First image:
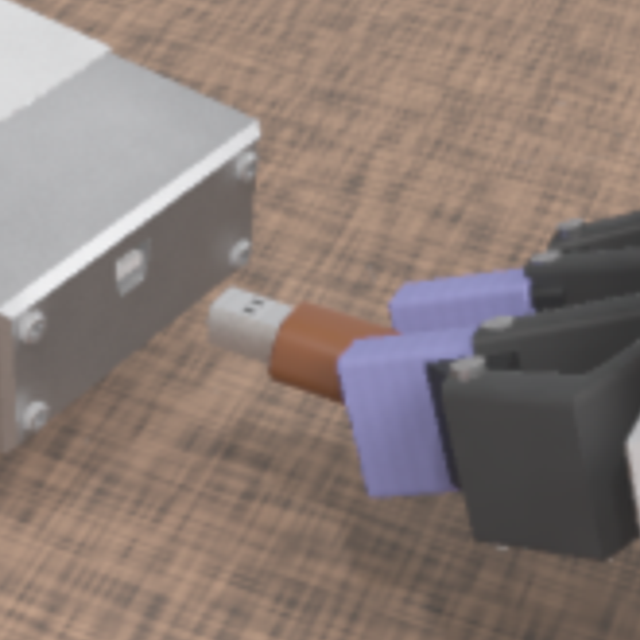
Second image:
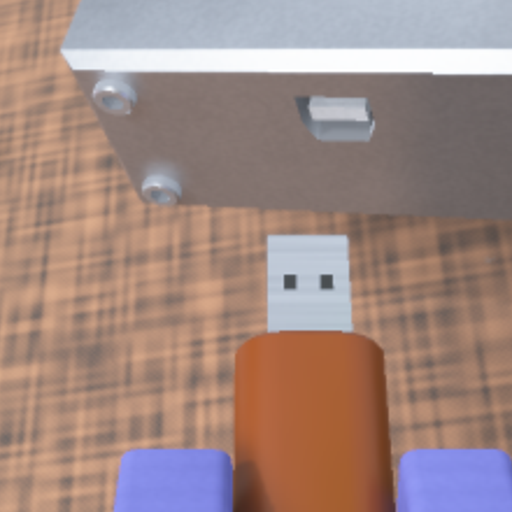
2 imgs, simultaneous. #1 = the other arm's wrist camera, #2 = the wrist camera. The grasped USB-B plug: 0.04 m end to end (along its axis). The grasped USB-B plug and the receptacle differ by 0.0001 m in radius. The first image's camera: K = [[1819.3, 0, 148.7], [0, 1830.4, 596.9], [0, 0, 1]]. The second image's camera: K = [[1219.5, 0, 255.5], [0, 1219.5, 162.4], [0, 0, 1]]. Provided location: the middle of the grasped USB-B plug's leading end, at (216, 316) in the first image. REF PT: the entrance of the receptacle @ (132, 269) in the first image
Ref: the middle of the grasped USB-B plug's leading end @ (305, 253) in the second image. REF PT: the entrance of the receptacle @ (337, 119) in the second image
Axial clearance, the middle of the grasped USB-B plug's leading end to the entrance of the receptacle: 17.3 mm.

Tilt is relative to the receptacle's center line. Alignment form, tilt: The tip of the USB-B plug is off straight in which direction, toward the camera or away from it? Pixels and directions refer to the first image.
The tip is off straight by 9.7° toward the camera.
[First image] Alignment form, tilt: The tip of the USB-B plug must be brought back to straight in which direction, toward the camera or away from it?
The tip must be brought back 9.7° away from the camera.
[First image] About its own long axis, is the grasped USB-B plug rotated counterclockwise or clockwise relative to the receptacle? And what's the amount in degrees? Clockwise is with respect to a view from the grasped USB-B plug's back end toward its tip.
Clockwise, 13.8°
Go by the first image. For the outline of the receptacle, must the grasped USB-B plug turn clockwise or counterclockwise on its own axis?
Counterclockwise
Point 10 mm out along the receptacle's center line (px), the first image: (181, 294)
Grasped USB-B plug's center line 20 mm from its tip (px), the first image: (333, 355)
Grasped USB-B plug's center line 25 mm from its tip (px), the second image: (312, 486)
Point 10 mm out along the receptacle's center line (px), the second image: (320, 193)
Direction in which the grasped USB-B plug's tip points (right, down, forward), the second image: [0.00, -0.79, 0.61]
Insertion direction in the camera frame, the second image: [0.22, -0.80, 0.57]
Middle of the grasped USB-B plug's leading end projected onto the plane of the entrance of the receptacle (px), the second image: (336, 122)
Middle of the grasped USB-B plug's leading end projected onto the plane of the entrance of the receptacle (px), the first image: (131, 272)
